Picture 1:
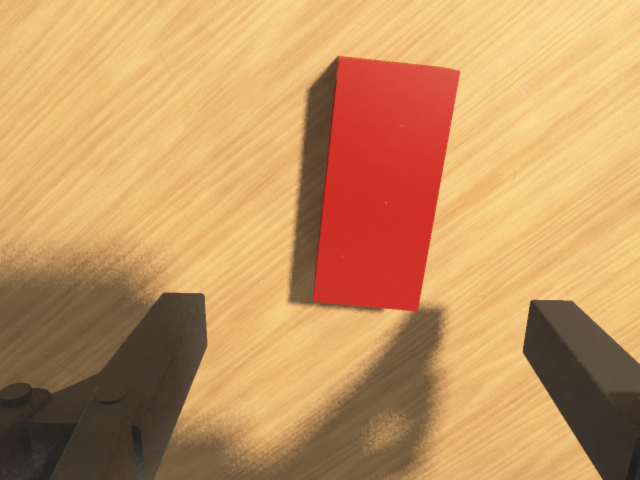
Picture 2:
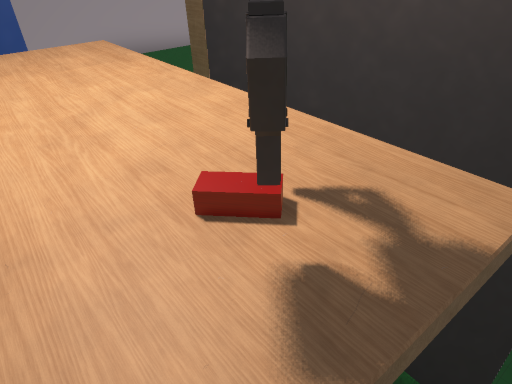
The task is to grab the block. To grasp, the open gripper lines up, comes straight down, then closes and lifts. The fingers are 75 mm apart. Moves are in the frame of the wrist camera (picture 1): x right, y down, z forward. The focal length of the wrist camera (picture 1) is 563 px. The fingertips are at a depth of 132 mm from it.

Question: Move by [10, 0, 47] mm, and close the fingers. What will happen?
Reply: A finger catches its edge, and pushes it aside.

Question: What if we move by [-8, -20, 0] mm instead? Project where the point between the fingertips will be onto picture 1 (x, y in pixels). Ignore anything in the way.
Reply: [331, 238]

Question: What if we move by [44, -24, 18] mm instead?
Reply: [527, 225]

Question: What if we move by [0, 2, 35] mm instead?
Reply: [356, 312]

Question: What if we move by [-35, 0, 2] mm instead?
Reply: [218, 322]
